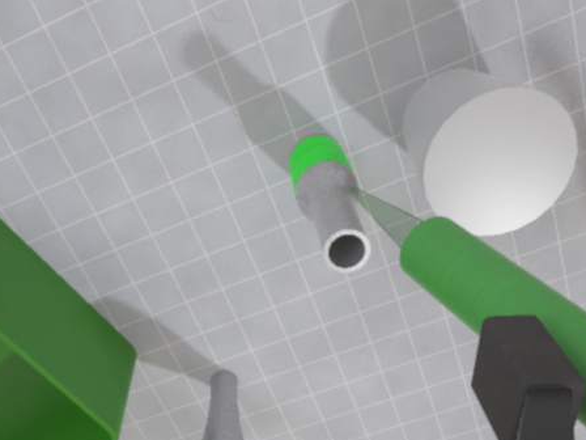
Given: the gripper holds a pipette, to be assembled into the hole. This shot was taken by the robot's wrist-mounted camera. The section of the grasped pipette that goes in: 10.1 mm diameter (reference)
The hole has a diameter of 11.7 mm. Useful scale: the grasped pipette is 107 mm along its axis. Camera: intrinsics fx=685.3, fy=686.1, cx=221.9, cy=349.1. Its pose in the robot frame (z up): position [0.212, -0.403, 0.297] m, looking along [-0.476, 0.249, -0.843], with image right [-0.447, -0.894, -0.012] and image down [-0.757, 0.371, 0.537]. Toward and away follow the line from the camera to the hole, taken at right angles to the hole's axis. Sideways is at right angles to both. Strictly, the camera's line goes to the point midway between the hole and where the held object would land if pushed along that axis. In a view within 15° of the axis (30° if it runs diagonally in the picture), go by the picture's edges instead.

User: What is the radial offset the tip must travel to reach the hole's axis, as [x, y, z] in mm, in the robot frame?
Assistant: [-21.4, 8.7, 0.0]

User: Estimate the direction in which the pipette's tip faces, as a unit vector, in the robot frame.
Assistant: [0.20, 0.29, -0.93]

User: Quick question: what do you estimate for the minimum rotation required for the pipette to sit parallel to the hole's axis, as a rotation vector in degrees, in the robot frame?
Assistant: [-17, 12, 0]

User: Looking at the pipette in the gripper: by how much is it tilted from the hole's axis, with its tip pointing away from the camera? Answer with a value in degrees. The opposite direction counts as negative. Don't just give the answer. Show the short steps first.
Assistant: Tip at [352, 189]
50 mm back along its center line: [458, 270]
If it were straight, that would be at [385, 266]
The difference has a component of 37.5 px further from the camera
At about 3.87 px/mm, that's 37.5 / 3.87 = 9.7 mm
Its tail end leans asin(9.7 / 50) = 11° that way, so its tip points nearer to the camera
Answer: -11

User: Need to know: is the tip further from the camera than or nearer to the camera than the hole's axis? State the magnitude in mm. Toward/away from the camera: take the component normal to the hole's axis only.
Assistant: Nearer, 21.7 mm

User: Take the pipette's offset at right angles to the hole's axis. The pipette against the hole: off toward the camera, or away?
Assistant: toward the camera

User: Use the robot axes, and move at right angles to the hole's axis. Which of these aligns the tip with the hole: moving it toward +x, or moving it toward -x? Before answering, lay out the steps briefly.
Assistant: Move to the right ≈ -7.9 mm, along [-0.03, -1.00, 0.00]
Move further from the camera ≈ 21.7 mm, along [-1.00, 0.03, 0.00]
x: -7.9 × -0.03 + 21.7 × -1.0 = -21.5 mm
Answer: -x

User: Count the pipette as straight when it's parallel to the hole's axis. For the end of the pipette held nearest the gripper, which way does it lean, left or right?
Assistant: right

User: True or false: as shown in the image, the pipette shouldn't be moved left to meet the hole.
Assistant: False

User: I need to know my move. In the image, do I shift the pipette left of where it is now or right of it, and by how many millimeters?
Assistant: Left of it, 7.9 mm

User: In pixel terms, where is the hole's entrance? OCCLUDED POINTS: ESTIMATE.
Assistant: [346, 251]

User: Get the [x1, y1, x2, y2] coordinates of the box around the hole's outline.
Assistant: [328, 234, 365, 268]

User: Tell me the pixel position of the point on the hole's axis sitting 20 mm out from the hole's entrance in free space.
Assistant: [356, 280]

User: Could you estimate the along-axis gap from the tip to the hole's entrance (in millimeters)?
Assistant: 8.7 mm

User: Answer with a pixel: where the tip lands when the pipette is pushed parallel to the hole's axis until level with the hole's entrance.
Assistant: [348, 179]
